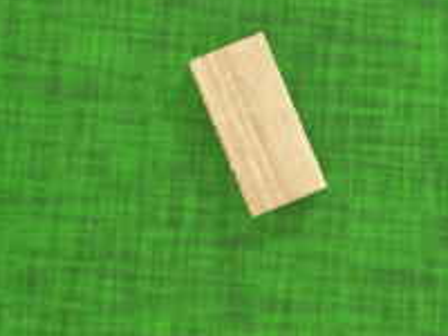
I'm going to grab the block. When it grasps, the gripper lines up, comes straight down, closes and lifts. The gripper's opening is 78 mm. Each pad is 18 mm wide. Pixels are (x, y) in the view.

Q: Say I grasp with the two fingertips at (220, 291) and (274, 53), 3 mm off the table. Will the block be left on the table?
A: Yes.
